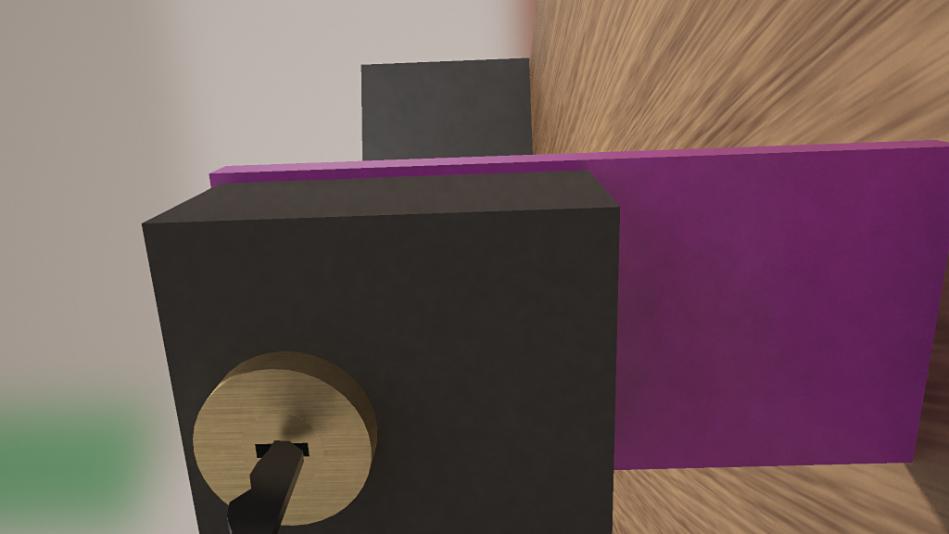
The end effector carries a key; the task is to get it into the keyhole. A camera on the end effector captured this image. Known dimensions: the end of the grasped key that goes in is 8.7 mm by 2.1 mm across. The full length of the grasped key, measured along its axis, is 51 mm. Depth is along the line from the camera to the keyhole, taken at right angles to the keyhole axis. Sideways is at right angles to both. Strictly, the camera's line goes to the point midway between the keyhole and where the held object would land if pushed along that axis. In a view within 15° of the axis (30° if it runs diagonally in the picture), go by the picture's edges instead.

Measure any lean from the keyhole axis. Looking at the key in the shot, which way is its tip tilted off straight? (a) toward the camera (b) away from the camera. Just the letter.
a
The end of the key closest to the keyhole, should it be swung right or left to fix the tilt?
It should be swung right.
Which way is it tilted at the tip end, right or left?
left
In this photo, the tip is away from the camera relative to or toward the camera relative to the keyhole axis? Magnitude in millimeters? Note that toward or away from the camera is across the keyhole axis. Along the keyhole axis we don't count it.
Toward, 2.2 mm
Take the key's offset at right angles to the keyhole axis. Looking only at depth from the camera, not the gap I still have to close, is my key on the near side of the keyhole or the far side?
It's on the near side.
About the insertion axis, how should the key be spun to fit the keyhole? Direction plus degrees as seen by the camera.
CCW 3°
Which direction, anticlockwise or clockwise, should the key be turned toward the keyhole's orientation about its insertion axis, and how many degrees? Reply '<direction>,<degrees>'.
anticlockwise,3
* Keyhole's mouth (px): (282, 450)
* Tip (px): (282, 445)
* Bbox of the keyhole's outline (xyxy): [254, 442, 309, 457]
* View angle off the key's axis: 38 degrees
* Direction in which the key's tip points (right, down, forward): [0.00, -0.36, 0.93]
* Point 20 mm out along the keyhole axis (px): (245, 523)
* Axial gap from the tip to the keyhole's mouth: 1.9 mm
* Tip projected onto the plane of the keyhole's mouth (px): (285, 439)
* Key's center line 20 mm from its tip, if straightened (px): (244, 519)
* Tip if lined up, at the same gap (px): (279, 456)
